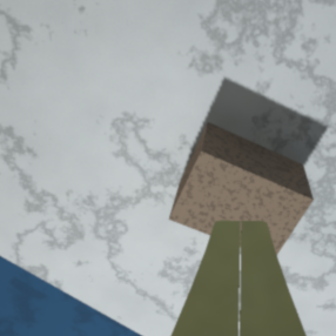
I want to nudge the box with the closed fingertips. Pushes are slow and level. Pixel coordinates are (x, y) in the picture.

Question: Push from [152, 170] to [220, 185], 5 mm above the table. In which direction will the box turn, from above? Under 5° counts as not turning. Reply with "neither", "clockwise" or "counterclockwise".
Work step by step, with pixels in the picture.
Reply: In the picture, it goes mostly right.
The center of mass is at [240, 190]. Projected to the push's height, it's at [240, 177].
The push's line passes below the center of mass.
Pushing right, below the center of mass, turns it counterclockwise.
Answer: counterclockwise
